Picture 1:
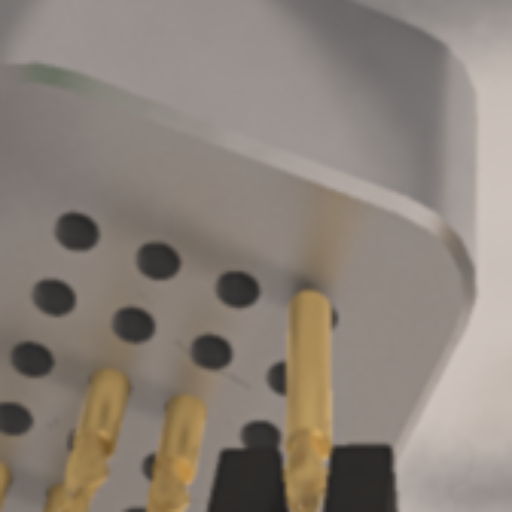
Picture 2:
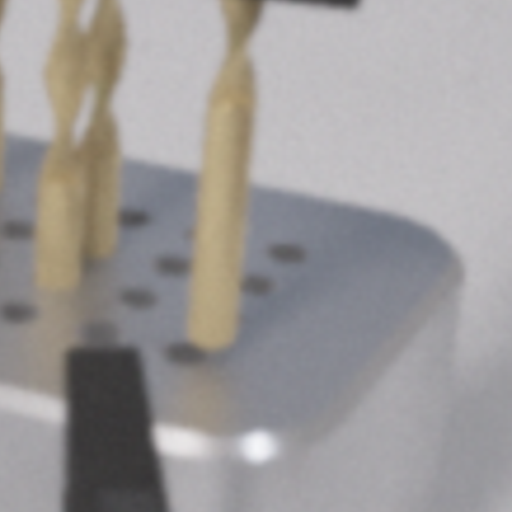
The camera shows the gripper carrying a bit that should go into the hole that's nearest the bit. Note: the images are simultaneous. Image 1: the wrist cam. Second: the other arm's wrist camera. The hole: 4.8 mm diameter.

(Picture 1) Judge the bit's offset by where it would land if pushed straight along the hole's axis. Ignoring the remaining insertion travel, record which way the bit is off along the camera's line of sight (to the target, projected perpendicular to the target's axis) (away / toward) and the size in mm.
Toward, 2.2 mm
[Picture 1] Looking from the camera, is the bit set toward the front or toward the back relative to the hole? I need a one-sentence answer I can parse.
It is set toward the front.
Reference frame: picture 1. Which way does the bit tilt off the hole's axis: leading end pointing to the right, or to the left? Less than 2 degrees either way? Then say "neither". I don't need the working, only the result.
Left
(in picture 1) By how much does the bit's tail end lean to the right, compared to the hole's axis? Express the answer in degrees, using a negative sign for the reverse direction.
+3.8
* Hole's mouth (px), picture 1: [315, 317]
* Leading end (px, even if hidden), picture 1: [309, 306]
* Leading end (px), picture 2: [210, 339]
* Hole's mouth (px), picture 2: [184, 353]
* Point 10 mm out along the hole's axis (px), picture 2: [192, 256]
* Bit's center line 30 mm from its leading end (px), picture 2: [237, 41]
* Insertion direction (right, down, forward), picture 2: [0.00, 0.87, 0.50]
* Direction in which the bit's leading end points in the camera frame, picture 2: [0.01, 0.83, 0.55]
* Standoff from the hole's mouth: 1.4 mm
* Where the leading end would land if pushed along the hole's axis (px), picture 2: [209, 352]
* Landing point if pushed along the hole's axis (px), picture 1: [309, 299]
